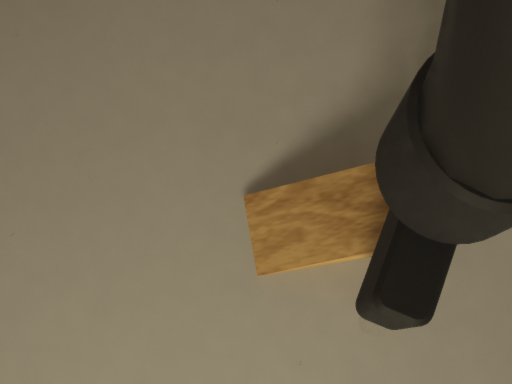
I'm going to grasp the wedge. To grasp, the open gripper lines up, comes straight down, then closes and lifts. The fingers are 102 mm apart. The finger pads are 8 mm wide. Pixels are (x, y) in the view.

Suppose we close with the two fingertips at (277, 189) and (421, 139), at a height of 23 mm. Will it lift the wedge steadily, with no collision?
No.
